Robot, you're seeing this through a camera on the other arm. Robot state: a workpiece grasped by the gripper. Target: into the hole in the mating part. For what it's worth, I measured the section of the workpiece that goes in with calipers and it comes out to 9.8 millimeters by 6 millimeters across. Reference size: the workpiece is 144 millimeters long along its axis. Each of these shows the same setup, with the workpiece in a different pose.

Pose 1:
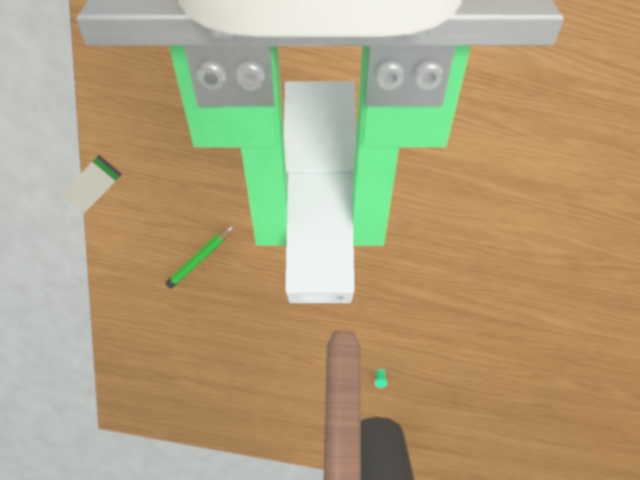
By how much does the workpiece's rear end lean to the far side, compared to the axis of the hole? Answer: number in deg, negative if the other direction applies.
-1
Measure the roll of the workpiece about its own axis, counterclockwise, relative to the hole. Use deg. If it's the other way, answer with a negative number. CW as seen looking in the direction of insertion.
-26
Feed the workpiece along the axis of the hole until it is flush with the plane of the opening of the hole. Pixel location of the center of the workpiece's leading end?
(343, 296)

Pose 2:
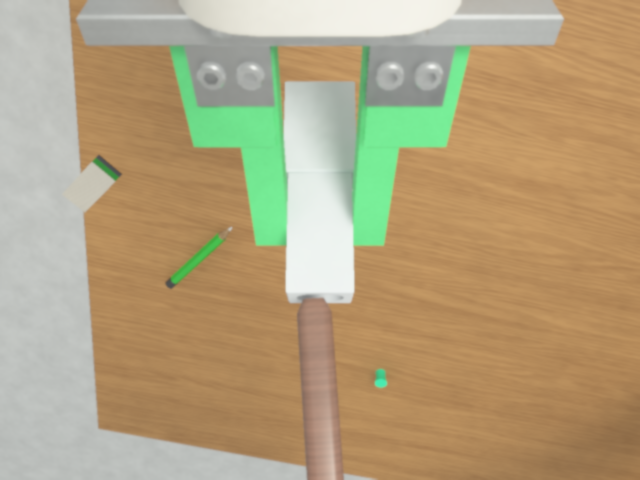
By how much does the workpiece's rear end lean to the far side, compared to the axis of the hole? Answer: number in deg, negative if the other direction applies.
9
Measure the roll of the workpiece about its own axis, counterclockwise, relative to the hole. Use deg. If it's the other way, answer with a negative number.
0
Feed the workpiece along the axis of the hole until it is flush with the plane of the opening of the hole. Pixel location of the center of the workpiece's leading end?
(313, 295)

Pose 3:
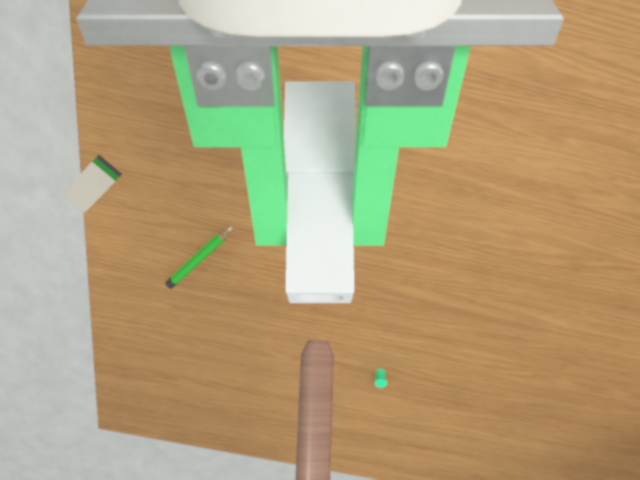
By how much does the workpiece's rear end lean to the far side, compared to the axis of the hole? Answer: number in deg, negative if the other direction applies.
6
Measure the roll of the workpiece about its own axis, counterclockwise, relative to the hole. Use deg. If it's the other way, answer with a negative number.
-22
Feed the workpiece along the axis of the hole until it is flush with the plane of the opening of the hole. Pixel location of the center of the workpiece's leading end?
(318, 300)

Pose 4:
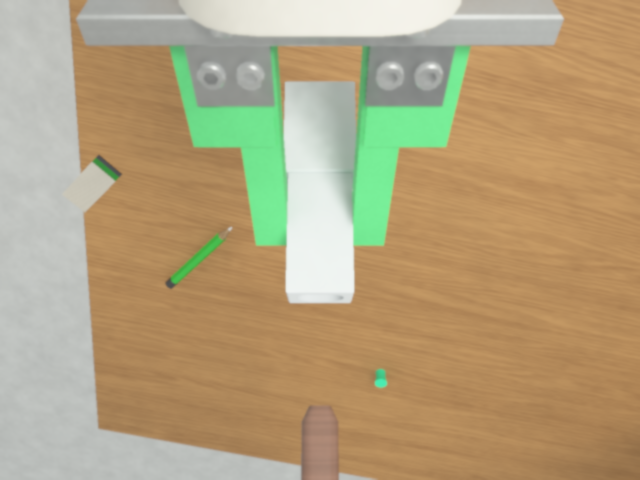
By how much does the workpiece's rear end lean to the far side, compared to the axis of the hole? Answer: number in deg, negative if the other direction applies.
0
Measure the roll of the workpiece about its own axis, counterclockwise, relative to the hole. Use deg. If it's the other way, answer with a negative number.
0
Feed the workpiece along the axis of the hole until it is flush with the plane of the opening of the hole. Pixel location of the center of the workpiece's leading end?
(320, 297)

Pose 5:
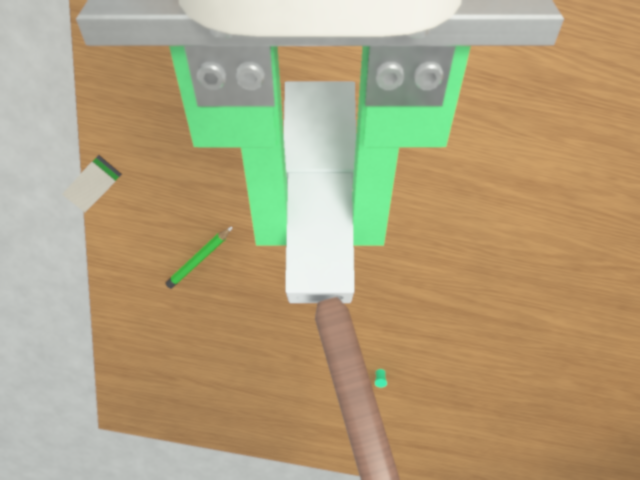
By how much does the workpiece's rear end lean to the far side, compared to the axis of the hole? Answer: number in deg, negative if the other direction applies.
6
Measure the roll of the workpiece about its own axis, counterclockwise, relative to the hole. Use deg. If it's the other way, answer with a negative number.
0
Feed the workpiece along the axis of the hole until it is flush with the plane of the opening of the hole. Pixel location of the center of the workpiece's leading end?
(327, 294)

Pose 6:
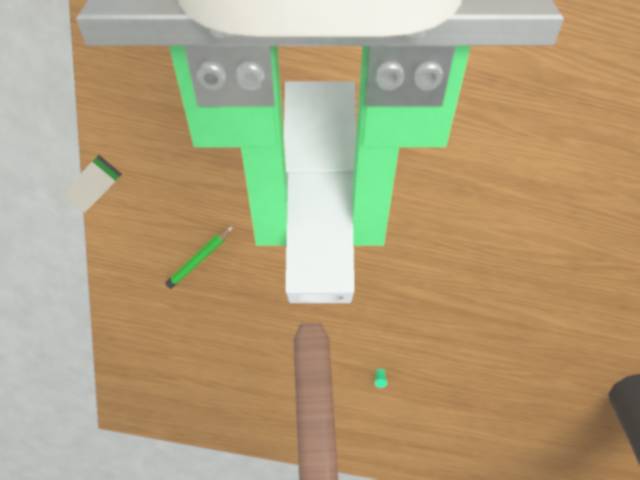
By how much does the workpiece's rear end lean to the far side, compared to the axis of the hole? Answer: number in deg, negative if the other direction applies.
0
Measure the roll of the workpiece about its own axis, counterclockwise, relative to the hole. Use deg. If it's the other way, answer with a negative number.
7
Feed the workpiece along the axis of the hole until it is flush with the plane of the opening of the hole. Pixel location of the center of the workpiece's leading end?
(310, 293)

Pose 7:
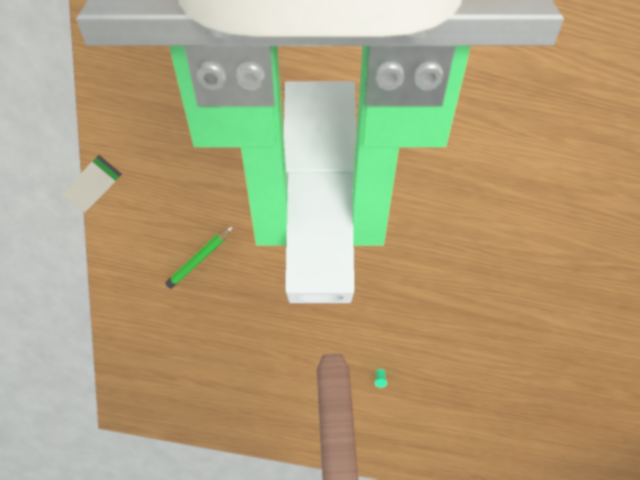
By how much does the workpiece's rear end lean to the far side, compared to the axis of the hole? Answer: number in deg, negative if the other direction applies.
-4
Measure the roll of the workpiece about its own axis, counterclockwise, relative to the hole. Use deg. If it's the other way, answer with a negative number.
0
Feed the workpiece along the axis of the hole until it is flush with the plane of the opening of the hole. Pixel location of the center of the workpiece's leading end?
(331, 304)

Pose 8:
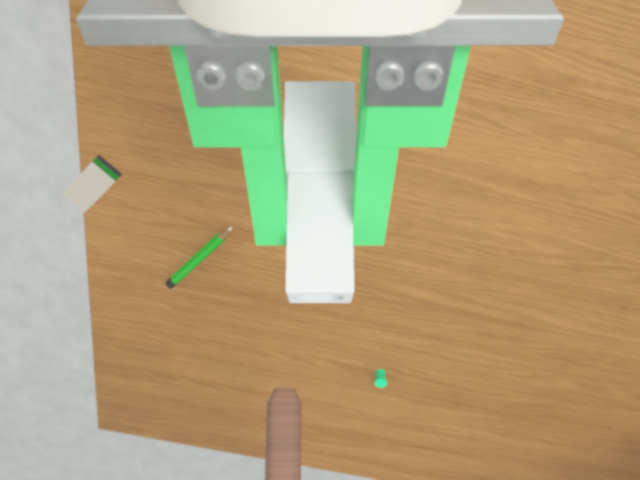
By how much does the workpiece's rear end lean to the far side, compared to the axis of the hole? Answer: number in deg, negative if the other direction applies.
-1
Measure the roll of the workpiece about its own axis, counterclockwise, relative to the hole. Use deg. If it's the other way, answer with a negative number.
0
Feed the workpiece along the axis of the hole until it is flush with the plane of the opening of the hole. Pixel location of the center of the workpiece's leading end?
(286, 303)
